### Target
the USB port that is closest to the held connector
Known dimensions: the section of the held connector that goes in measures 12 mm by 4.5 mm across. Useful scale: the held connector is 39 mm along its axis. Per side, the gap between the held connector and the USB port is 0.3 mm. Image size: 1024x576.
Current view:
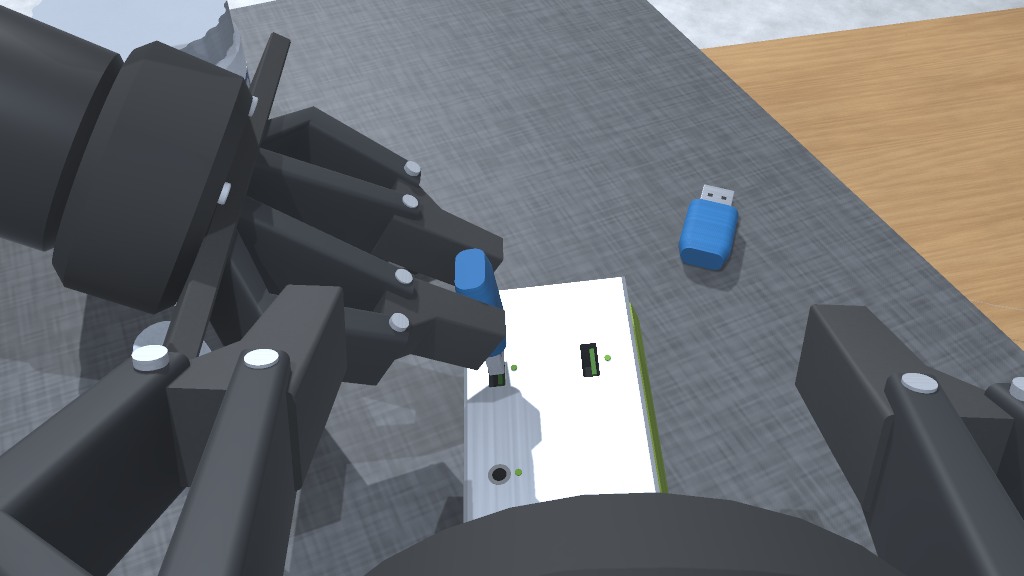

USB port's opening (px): [496, 369]
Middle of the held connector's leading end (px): [496, 359]
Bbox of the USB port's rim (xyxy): [487, 352, 505, 387]
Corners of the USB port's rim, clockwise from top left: [487, 354], [504, 352], [505, 385], [488, 387]
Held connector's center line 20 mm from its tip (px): [483, 315]
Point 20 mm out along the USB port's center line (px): [486, 328]
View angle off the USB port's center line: 37°
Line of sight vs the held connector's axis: 41°
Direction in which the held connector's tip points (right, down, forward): [0.17, 0.69, 0.71]
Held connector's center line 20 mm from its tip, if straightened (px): [486, 317]
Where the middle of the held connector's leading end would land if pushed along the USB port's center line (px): [498, 366]
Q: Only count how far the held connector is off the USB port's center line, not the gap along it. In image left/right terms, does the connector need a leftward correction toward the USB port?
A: Yes
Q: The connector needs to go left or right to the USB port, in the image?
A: Left
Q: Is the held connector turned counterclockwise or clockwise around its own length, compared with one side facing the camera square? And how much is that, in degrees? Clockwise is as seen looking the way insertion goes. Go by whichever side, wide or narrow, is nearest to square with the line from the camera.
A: Clockwise, 12°
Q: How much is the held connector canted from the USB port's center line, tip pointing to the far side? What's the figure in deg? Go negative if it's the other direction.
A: -3
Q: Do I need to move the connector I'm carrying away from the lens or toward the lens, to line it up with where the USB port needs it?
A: I need to move it toward the lens.
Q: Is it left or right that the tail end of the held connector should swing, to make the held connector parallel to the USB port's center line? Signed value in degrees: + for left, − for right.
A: -2
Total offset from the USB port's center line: 1.2 mm
